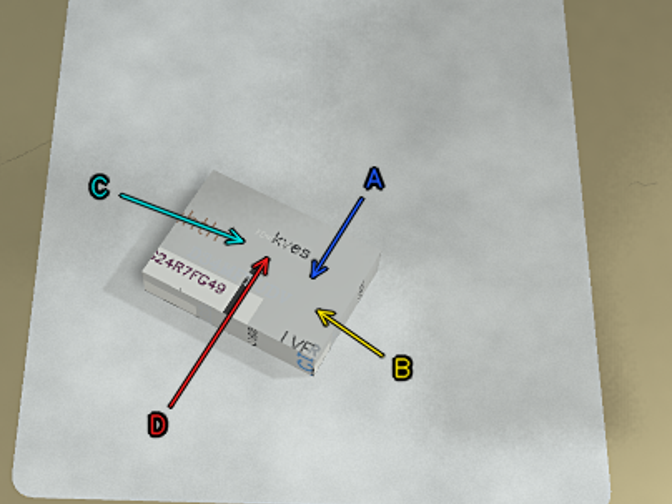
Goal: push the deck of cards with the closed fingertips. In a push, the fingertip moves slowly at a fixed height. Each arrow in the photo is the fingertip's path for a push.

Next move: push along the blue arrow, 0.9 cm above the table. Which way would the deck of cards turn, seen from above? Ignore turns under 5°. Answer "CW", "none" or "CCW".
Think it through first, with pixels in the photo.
The push goes from (361, 198) to (313, 276).
In the photo, it goes mostly down.
The center of mass is at (262, 270).
The push's line passes right of the center of mass.
Pushing down, right of the center of mass, turns it clockwise.
Answer: CW
